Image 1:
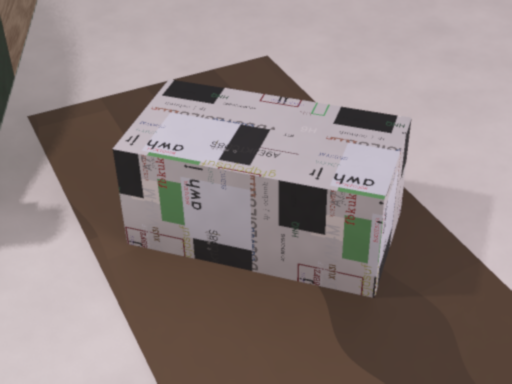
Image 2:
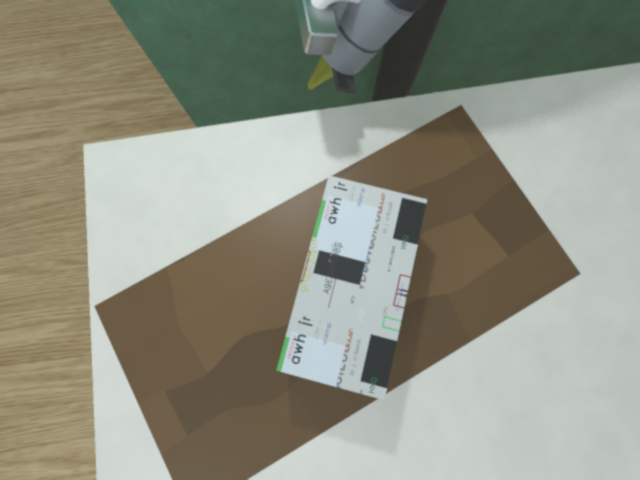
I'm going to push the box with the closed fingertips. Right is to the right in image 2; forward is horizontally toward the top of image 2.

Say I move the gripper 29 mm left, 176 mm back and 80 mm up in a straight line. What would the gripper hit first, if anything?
Nothing
